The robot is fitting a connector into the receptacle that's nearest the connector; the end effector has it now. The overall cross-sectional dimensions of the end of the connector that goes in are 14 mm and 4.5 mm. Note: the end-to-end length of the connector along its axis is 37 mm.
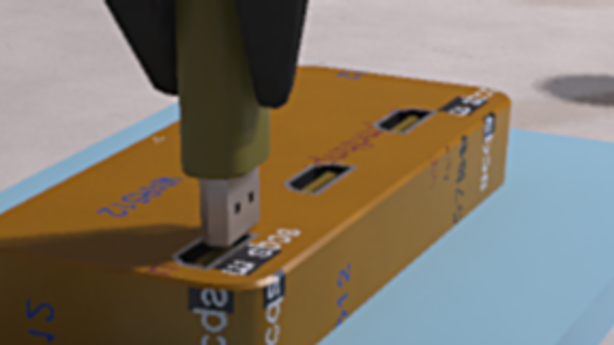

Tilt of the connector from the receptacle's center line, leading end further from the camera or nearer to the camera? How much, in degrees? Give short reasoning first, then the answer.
Leading end at [228, 233]
20 mm back along its center line: [224, 80]
If it were straight, that would be at [231, 82]
The difference has a component of 2.6 px further from the camera
At about 1.92 px/mm, that's 2.6 / 1.92 = 1.4 mm
Its rear end leans asin(1.4 / 20) = 4° that way, so its leading end points nearer to the camera
Answer: nearer, 4 degrees
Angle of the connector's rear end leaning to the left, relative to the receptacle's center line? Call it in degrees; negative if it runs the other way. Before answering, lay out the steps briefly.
Leading end at [228, 233]
20 mm back along its center line: [224, 80]
If it were straight, that would be at [231, 82]
The difference has a component of 7.3 px to the left
At about 7.84 px/mm, that's 7.3 / 7.84 = 0.9 mm
Its rear end leans asin(0.9 / 20) = 3° that way, so its leading end points to the right
Answer: 3
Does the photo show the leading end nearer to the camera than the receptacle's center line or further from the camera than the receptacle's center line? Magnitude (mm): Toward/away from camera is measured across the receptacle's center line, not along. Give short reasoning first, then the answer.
Leading end at [228, 233], receptacle at [211, 248]
Gap along the axis ≈ 0.5 mm
Pushed straight in, it lands at [228, 237]
Its miss has a component of 11.4 px further from the camera
Scale that way ≈ 2.43 px/mm
Offset = 11.4 / 2.43 = 4.7 mm
Answer: further, 4.7 mm
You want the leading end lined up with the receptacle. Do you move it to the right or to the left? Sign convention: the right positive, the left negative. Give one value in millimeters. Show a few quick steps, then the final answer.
Leading end at [228, 233], receptacle at [211, 248]
Gap along the axis ≈ 0.5 mm
Pushed straight in, it lands at [228, 237]
Its miss has a component of 16.5 px to the right
Scale that way ≈ 7.62 px/mm
Offset = 16.5 / 7.62 = 2.2 mm
Answer: -2.2
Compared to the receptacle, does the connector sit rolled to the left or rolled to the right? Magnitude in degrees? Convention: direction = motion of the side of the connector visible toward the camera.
right, 7 degrees
